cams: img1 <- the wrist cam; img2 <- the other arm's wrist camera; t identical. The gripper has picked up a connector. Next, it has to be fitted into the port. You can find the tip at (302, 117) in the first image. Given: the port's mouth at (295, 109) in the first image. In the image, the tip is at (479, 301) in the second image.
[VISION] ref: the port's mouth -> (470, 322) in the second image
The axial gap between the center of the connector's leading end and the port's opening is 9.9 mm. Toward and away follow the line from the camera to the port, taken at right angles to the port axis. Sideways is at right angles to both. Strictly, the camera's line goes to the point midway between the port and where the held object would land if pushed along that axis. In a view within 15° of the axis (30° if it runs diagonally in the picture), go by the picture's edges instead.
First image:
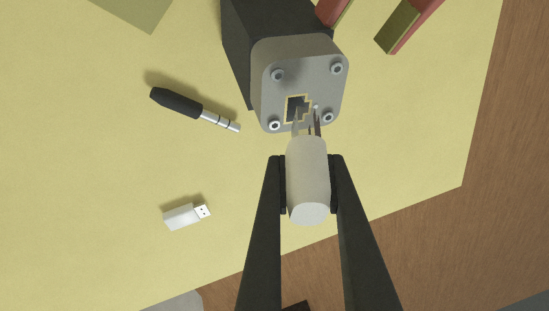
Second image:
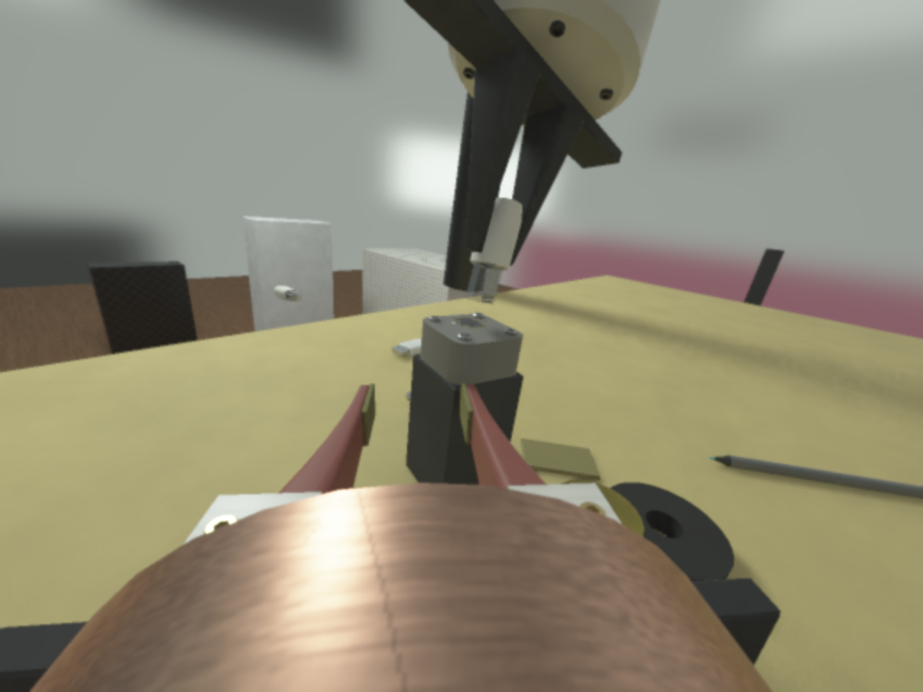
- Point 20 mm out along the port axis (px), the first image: (313, 142)
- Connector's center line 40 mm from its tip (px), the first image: (309, 213)
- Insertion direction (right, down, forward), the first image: [-0.28, -0.67, 0.68]
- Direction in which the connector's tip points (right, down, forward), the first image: [0.00, -0.79, 0.61]
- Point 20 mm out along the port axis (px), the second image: (476, 275)
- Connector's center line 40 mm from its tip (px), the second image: (505, 204)
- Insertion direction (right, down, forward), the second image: [-0.11, 0.92, 0.37]
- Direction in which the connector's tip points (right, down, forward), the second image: [-0.25, 0.96, 0.10]
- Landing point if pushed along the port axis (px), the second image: (476, 324)
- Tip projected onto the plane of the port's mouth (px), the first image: (294, 102)

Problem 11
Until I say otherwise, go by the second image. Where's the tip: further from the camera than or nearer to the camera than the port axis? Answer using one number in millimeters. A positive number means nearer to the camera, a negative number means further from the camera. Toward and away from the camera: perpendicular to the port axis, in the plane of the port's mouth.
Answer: 2.3

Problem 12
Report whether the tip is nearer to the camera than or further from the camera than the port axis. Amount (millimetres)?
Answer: Nearer, 2.3 mm

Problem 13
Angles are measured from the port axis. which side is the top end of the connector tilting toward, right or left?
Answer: right

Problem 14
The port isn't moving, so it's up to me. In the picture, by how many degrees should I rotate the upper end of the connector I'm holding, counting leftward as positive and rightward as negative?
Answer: 7°

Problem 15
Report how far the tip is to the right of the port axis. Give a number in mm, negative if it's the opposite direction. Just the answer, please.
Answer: 2.7

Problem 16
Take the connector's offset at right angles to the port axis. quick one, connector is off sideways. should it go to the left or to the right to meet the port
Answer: to the left

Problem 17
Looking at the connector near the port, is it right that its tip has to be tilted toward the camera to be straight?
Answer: No

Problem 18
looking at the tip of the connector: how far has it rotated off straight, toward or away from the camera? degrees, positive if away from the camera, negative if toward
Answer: -16°

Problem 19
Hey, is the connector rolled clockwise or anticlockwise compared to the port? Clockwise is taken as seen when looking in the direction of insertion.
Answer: Clockwise
